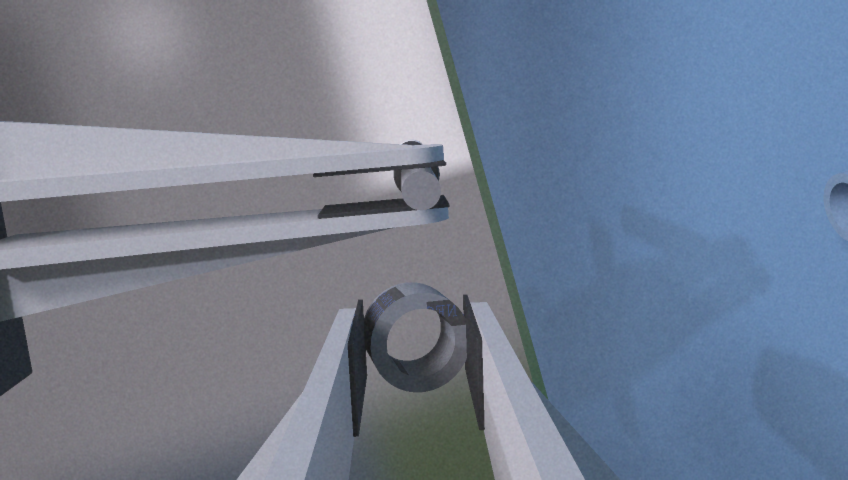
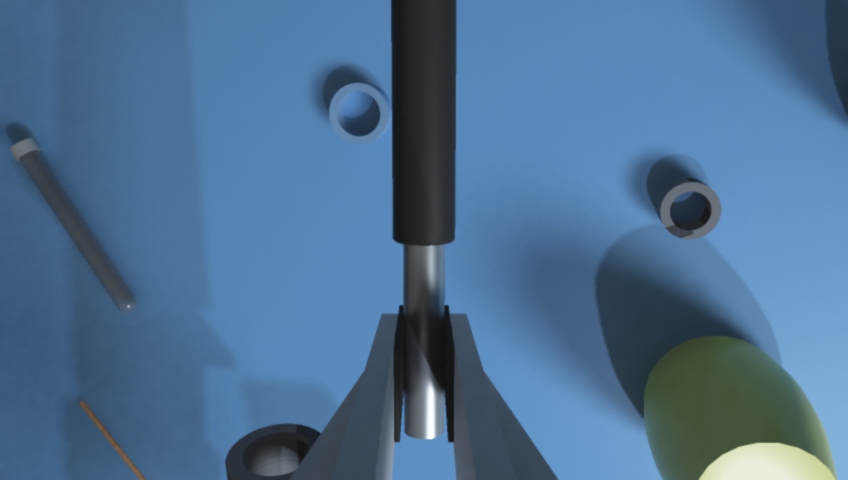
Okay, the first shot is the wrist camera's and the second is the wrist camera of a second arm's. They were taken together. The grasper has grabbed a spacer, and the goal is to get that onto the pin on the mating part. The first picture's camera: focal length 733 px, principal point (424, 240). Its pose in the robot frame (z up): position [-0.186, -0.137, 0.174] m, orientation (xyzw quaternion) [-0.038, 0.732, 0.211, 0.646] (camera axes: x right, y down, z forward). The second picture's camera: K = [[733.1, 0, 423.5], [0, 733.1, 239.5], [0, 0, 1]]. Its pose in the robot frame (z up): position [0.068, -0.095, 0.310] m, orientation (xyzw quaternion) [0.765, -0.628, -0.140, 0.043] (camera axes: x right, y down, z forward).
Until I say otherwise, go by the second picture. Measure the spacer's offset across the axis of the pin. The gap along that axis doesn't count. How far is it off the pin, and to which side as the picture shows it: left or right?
33.3 mm to the left
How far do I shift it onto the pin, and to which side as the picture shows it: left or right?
33.3 mm to the right
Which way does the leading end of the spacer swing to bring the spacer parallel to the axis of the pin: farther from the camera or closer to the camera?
Farther
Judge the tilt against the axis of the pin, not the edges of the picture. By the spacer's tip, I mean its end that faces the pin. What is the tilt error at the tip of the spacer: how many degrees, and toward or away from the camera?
11° toward the camera
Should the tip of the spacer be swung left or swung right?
It should be swung right.
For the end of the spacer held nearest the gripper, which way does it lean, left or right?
right
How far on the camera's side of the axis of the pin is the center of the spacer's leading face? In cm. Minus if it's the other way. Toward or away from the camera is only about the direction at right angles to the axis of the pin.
0.24
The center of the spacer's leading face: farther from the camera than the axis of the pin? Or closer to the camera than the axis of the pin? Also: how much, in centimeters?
0.24 cm closer
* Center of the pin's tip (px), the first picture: (421, 190)
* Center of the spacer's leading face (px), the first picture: (409, 328)
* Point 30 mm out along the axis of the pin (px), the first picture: (426, 207)
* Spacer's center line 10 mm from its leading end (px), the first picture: (418, 339)
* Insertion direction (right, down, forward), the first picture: [-0.03, -0.17, 0.98]
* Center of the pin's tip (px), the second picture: (424, 430)
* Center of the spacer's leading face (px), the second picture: (277, 452)
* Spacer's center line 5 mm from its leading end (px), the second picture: (279, 471)
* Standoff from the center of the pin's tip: 0.28 cm
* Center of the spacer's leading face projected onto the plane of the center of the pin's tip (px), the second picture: (277, 441)
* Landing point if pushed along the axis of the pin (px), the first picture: (409, 325)
